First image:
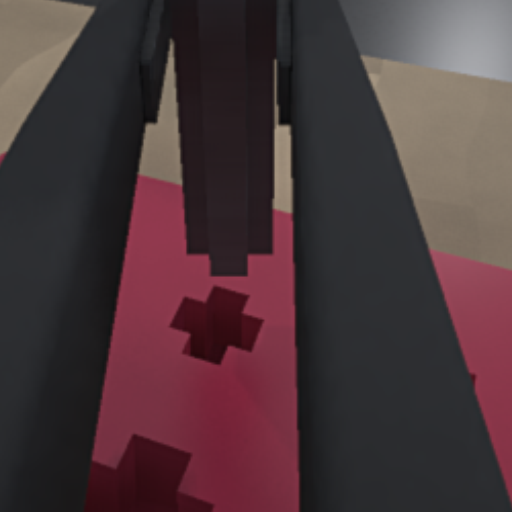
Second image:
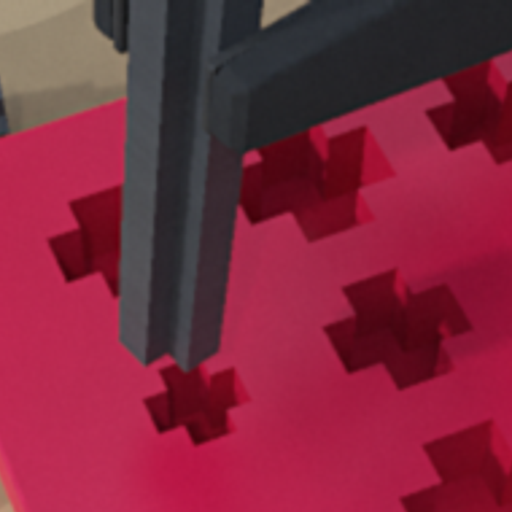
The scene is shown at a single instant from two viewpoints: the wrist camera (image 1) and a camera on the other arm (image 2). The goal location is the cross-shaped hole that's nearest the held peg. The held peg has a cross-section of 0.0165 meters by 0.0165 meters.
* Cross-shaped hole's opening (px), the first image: (216, 323)
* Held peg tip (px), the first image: (230, 239)
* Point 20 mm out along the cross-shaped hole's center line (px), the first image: (217, 249)
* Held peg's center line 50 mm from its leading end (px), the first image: (225, 37)
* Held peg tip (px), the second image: (170, 330)
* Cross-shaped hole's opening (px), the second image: (196, 400)
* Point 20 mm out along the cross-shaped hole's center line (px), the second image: (193, 330)
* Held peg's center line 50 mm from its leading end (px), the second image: (190, 87)
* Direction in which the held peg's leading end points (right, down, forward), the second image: [-0.06, 0.47, 0.88]
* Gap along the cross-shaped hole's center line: 19.9 mm
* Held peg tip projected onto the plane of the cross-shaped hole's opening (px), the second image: (175, 399)
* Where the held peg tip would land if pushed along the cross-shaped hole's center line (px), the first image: (229, 312)
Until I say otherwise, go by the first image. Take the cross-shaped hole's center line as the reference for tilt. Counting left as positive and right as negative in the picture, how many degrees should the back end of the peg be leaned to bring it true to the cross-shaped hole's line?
-2°
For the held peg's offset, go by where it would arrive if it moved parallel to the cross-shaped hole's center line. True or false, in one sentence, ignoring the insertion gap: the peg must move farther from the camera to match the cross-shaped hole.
False, it must not move farther from the camera.
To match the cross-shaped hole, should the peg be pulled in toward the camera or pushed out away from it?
Pulled in
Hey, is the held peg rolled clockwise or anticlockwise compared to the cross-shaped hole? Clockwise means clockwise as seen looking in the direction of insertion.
Anticlockwise
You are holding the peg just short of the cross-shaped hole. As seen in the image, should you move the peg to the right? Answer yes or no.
No
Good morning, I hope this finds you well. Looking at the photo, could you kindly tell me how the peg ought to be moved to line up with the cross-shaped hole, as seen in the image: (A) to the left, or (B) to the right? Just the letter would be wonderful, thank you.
A
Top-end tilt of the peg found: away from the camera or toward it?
The top end is tilted 6° toward the camera.
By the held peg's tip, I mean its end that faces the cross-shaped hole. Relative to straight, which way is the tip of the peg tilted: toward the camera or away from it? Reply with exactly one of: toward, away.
away
